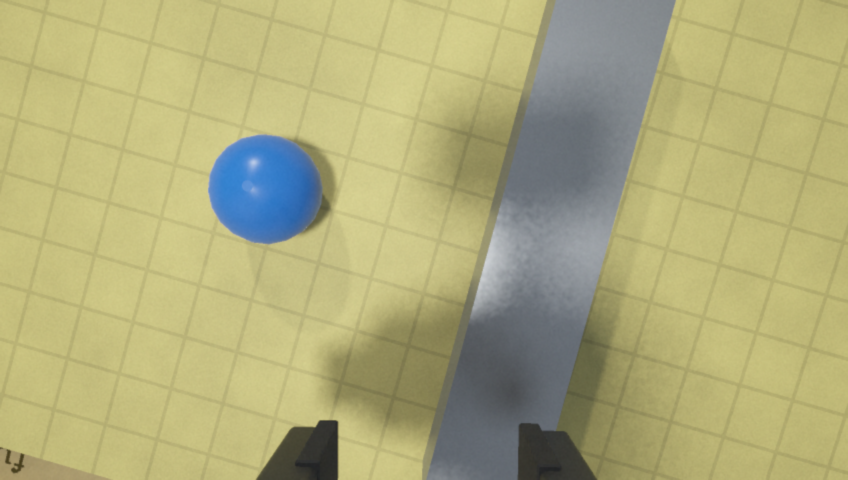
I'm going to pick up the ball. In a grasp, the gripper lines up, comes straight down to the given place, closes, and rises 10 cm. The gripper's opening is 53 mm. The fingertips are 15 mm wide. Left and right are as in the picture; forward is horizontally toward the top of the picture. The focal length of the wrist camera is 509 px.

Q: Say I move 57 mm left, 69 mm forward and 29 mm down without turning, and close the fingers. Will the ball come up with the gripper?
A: Yes
